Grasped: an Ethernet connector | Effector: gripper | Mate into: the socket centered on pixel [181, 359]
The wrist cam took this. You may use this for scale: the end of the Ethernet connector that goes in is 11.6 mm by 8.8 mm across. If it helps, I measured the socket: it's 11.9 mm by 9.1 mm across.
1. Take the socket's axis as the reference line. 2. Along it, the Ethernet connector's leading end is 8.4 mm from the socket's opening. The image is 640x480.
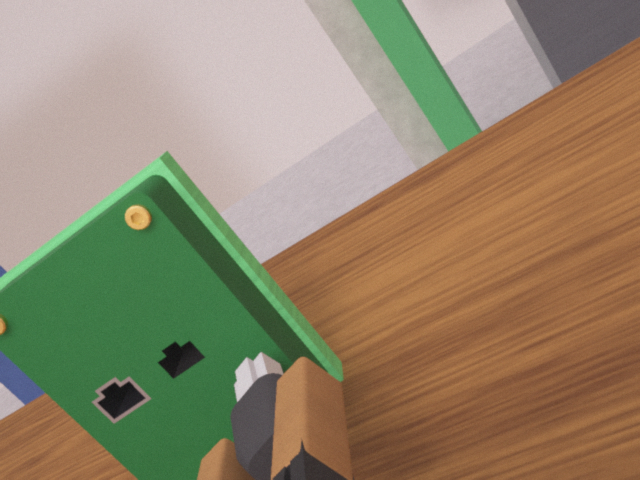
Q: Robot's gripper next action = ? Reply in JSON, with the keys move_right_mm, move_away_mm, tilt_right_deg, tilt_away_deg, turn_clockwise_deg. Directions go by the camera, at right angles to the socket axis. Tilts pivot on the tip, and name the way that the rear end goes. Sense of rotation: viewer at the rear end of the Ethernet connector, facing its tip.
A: {"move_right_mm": -21.1, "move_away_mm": 6.1, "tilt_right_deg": -10, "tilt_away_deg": 6, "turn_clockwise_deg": 14}
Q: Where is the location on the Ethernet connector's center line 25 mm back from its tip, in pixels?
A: (271, 428)
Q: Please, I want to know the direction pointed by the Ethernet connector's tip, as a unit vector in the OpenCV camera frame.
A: [-0.23, -0.29, 0.93]
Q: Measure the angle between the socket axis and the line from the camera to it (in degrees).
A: 33.5°
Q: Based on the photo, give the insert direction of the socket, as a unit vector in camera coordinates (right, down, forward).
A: [-0.03, -0.35, 0.94]
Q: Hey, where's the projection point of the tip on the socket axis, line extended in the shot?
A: (175, 376)
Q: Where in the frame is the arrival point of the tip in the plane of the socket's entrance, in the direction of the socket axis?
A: (259, 357)
